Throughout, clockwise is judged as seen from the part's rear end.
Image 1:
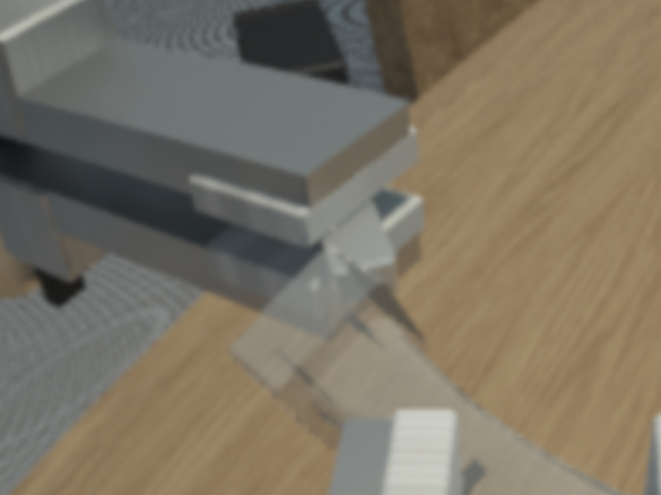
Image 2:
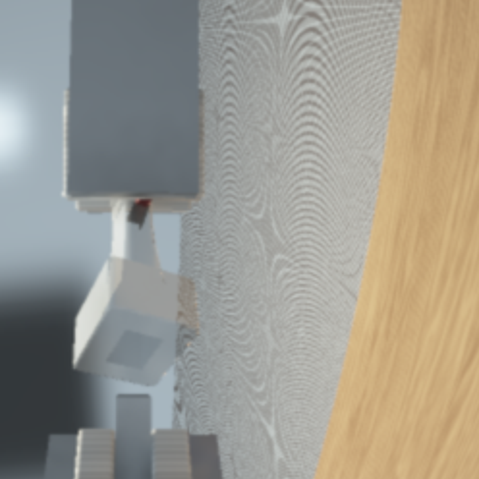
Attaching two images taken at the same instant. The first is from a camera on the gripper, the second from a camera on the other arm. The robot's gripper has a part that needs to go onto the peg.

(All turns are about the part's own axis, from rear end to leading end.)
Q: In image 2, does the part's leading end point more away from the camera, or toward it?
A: toward
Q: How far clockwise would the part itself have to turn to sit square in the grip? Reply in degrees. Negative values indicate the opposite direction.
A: 24
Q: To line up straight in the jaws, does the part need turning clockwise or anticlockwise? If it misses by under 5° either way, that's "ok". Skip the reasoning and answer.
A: clockwise
